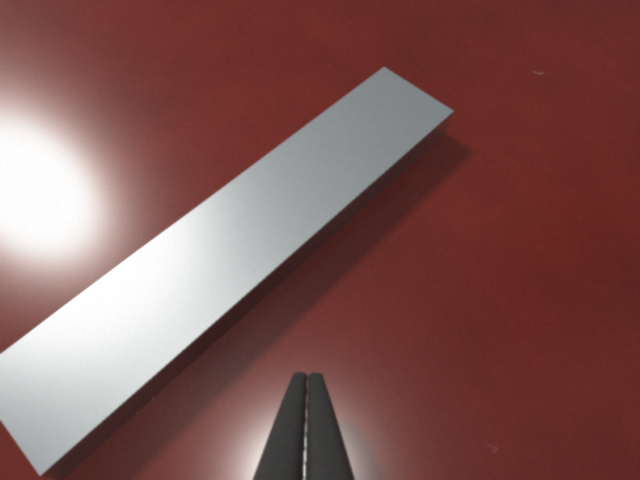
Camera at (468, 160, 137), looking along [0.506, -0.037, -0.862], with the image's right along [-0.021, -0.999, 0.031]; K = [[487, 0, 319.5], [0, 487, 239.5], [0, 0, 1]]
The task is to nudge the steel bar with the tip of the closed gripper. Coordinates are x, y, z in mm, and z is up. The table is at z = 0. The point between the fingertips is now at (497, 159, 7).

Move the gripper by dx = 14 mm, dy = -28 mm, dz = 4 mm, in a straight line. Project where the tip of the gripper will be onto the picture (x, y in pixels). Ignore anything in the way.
(411, 335)

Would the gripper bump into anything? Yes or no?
No

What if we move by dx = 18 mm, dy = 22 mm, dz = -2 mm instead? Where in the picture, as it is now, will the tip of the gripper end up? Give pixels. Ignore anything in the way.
(226, 333)
